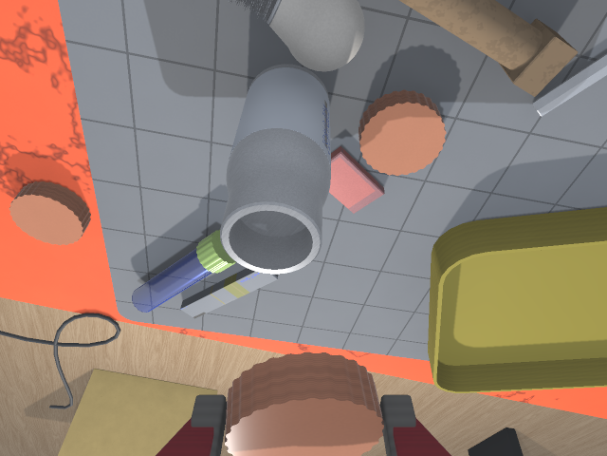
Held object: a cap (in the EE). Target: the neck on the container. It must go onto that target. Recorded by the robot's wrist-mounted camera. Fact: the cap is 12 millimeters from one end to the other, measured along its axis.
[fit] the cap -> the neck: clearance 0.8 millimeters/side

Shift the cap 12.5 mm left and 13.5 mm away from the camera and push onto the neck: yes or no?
No. That move goes the wrong way. Swing the cap's back end 7° left and 4° away from the camera, pivoting on its leading end. Shift the cap 12.5 mm left and 13.5 mm toward the camera. Then slide it straight on.
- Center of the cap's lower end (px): [301, 395]
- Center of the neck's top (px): [270, 242]
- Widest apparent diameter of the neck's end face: 99 px
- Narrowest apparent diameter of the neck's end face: 68 px
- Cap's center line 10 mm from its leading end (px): [305, 432]
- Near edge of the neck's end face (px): [272, 205]
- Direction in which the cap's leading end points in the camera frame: [-0.09, -0.64, 0.76]
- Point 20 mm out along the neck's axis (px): [264, 292]
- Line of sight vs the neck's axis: 46°
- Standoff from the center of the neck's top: 42.8 mm
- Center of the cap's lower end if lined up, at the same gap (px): [255, 367]
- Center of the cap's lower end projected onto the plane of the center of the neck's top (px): [306, 272]
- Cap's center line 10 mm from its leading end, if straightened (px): [300, 433]
